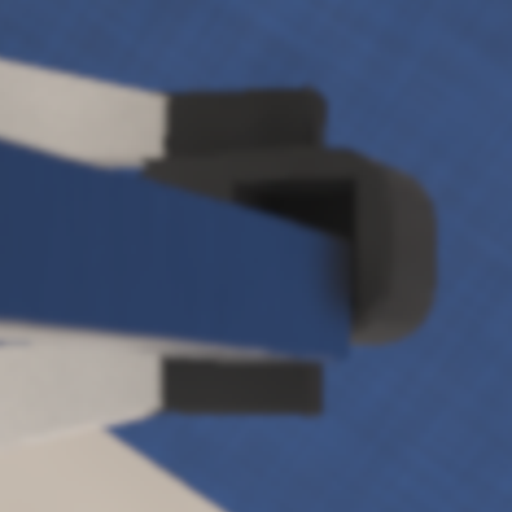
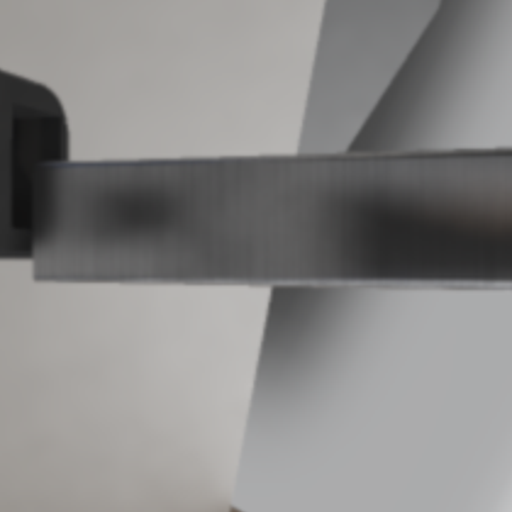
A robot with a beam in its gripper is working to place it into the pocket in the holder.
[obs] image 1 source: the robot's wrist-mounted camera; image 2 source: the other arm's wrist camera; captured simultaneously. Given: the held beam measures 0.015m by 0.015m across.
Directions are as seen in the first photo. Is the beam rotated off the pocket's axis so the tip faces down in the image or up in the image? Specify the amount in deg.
0°
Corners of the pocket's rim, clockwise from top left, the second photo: (12, 101), (61, 116), (59, 232), (10, 228)
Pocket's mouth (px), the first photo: (293, 242)
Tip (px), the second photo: (56, 223)
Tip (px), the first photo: (290, 299)
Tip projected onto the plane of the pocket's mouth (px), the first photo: (296, 301)
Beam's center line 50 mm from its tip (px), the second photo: (474, 221)

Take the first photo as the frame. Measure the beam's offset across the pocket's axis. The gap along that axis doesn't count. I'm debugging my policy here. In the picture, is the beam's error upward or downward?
Downward

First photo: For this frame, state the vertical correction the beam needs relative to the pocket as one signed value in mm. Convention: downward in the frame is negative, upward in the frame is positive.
+6.8 mm
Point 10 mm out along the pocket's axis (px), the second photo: (109, 167)
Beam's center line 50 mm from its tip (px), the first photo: (149, 274)
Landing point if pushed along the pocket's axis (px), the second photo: (37, 224)
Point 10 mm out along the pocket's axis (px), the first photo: (269, 236)

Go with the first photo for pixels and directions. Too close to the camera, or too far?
Too close.
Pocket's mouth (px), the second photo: (36, 169)
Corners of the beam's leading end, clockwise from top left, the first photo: (231, 238), (351, 236), (350, 362), (229, 361)
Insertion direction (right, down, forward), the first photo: [0.41, 0.05, 0.91]
